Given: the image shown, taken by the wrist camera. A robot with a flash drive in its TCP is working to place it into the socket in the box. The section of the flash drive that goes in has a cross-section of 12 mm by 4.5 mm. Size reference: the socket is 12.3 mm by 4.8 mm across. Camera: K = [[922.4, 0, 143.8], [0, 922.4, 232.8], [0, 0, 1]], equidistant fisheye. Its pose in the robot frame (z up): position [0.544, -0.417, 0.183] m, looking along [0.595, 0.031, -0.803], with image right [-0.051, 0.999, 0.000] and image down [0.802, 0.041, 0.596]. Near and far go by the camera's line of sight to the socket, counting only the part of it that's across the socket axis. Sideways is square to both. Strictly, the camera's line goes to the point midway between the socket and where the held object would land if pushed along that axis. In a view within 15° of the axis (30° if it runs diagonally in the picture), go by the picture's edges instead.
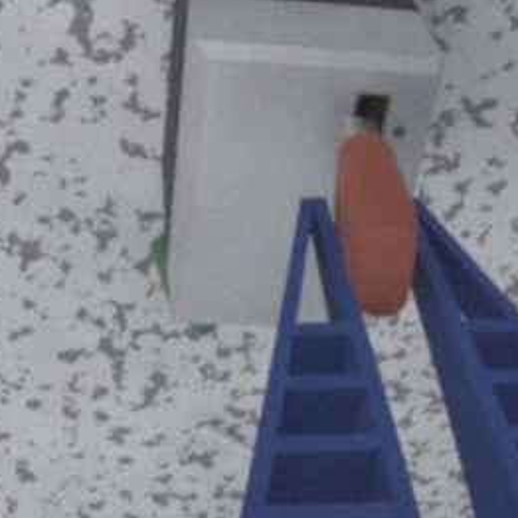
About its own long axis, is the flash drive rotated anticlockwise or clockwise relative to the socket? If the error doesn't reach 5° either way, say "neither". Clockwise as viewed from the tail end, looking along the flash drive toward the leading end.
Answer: neither
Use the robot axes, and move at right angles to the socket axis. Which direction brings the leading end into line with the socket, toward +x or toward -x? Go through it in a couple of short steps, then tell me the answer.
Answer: Move to the right ≈ 3.2 mm, along [-0.47, 0.88, 0.00]
Move away from the viewer ≈ -0.5 mm, along [0.88, 0.47, 0.00]
x: 3.2 × -0.47 + -0.5 × 0.88 = -1.9 mm
Final answer: -x
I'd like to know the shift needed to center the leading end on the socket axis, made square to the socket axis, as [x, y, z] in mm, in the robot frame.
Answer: [-1.9, 2.6, 0.0]
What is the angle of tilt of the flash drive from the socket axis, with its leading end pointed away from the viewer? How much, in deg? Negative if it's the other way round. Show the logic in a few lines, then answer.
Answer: If it were straight, the flash drive would be seen about 34° from end-on
It's seen about 19° from end-on
Its tail end leans 34 - 19 = 15° toward the viewer, so its leading end points away from the viewer
Final answer: 15
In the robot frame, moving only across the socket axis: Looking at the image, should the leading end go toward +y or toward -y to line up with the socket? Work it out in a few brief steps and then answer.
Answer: Move to the right ≈ 3.2 mm, along [-0.47, 0.88, 0.00]
Move away from the viewer ≈ -0.5 mm, along [0.88, 0.47, 0.00]
y: 3.2 × 0.88 + -0.5 × 0.47 = 2.6 mm
Final answer: +y
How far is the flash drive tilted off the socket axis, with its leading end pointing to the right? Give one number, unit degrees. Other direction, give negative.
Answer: 1
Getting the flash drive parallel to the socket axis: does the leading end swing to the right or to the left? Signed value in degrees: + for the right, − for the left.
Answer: -1
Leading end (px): (355, 154)
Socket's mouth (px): (367, 129)
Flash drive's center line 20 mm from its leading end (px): (368, 202)
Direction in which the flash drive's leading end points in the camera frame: [0.13, -0.40, 0.91]
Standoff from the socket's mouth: 4.7 mm
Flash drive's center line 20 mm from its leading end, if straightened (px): (382, 231)
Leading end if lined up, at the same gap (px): (373, 144)
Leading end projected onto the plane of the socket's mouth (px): (349, 138)
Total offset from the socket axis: 3.2 mm
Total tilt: 15°
